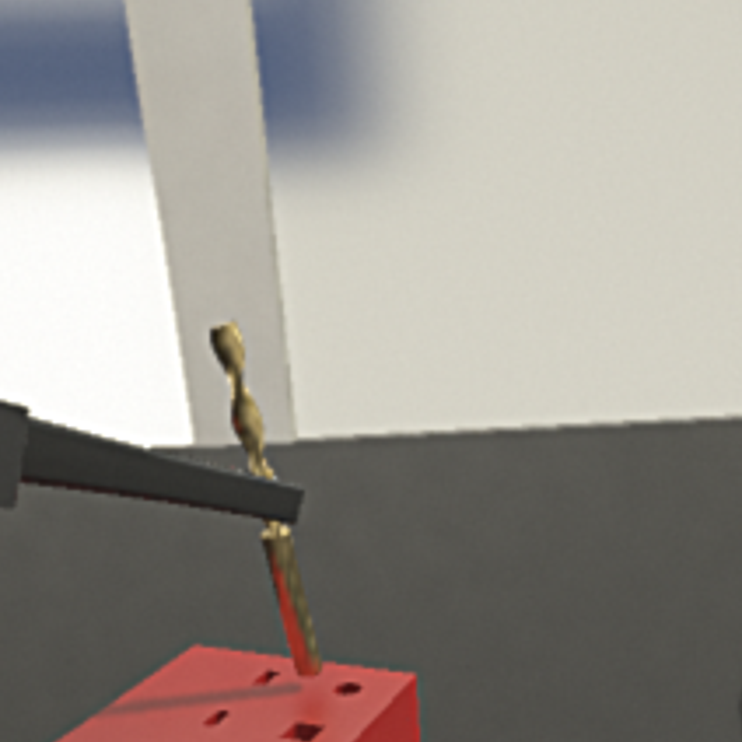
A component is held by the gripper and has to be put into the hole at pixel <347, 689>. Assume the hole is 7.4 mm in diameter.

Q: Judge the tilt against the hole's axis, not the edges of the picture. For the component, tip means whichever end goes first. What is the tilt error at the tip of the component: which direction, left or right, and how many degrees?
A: Right, 7°
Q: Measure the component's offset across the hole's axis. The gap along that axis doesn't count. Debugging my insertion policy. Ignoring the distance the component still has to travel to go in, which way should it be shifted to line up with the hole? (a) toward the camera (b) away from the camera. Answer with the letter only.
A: a
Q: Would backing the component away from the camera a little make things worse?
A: Yes
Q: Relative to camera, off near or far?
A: Far
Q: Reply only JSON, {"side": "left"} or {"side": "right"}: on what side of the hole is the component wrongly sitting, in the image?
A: {"side": "left"}
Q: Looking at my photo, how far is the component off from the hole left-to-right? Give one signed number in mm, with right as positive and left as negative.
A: -9 mm
